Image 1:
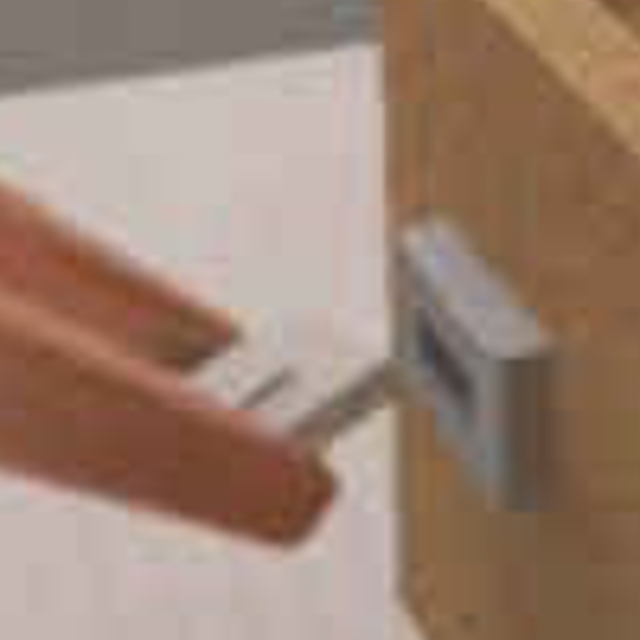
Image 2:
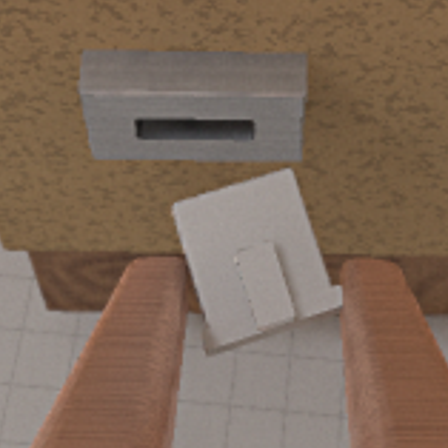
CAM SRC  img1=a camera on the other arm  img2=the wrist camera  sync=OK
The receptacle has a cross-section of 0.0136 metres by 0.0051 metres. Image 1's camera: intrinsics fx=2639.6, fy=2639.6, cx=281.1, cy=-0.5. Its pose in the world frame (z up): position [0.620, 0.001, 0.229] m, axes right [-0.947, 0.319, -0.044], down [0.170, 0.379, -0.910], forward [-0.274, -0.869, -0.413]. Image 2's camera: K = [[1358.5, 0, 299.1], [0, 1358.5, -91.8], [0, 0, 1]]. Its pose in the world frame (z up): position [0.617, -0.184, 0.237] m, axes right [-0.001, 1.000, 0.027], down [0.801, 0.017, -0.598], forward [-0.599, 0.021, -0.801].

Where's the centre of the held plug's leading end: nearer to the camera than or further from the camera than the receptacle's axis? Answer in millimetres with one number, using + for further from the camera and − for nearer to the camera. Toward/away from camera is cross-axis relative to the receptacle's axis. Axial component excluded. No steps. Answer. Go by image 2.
-8
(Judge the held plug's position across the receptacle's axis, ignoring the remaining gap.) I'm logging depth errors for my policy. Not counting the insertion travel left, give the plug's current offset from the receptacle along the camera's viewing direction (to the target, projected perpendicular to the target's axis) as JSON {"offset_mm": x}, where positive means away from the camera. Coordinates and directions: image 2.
{"offset_mm": -8}
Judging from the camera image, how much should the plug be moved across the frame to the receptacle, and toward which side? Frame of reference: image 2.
4 mm toward the left
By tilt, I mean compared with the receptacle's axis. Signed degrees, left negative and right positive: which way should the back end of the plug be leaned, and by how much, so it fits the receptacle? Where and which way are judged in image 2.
-19.3°
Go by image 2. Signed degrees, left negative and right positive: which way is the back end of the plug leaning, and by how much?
+19.3°
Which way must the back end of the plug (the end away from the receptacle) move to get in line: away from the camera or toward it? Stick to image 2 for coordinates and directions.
Toward it
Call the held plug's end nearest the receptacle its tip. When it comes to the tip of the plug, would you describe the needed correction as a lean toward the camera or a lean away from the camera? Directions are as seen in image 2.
Away
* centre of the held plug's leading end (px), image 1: (348, 349)
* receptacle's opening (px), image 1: (444, 368)
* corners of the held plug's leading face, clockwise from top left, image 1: (298, 301), (390, 356), (400, 397), (308, 341)
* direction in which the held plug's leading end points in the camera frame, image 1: [0.77, -0.45, 0.45]
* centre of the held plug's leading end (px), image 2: (232, 189)
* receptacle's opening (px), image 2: (194, 129)
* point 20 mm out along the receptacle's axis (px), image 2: (185, 301)
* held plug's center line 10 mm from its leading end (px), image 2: (261, 282)
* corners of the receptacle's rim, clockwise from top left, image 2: (133, 118), (254, 119), (254, 140), (136, 139)
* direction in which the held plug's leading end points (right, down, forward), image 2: [-0.32, -0.86, 0.40]
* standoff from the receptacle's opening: 11 mm
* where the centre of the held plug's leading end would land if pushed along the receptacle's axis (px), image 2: (235, 98)
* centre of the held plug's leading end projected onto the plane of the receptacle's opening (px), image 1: (462, 324)
